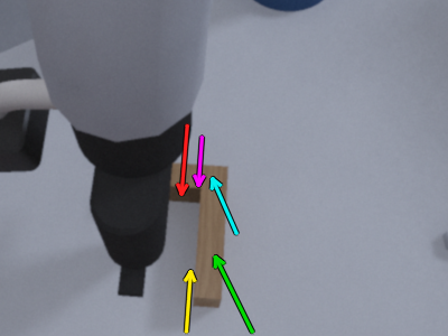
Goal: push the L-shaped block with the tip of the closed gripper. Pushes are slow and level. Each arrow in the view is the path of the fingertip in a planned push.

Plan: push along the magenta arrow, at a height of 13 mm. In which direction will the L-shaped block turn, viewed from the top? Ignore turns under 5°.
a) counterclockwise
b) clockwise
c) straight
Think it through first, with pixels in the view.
The push goes from (202, 137) to (198, 185).
In the view, it goes mostly down.
The center of mass is at (195, 216).
The push's line passes through the center of mass.
Pushing down, through the center of mass, slides it with almost no turn.
Answer: c
